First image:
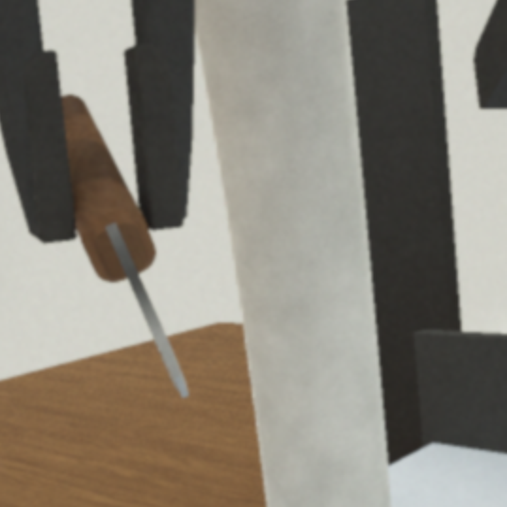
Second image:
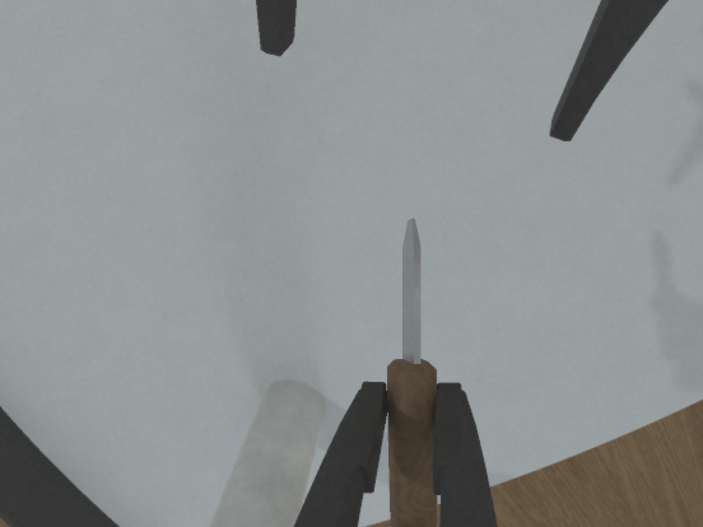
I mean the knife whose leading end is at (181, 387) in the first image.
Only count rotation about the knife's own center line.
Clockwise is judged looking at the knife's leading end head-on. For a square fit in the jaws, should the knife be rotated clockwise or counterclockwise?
Clockwise

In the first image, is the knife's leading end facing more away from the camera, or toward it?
Toward
